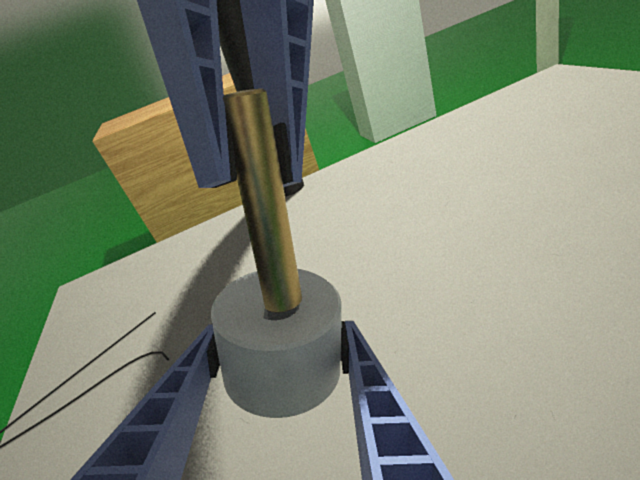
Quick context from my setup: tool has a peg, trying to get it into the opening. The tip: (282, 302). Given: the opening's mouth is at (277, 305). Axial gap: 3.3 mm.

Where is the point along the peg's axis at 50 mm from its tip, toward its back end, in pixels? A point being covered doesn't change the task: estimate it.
(253, 151)

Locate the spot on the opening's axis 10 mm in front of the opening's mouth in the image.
(275, 281)

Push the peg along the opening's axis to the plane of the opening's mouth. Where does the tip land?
(283, 310)

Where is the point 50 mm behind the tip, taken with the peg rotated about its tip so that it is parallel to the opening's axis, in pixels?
(272, 154)

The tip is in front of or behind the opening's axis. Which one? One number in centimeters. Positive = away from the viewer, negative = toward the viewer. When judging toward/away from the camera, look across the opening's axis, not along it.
-0.29

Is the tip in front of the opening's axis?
Yes

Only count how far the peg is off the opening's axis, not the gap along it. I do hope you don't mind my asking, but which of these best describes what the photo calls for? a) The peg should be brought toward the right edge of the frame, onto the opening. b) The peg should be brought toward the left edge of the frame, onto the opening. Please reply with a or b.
b

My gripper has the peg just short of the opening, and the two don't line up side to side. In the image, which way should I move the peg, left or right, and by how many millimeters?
Left, 2.0 mm

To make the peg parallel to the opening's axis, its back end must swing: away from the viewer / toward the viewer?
Toward

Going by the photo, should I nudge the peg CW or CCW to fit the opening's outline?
Nudge it 22° CCW.

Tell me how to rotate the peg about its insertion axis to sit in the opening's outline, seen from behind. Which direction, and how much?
Counterclockwise, 22 degrees

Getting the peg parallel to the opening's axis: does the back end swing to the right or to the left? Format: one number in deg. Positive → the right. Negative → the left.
6

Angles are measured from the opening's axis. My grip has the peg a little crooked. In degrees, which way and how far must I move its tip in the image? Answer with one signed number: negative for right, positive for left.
6°
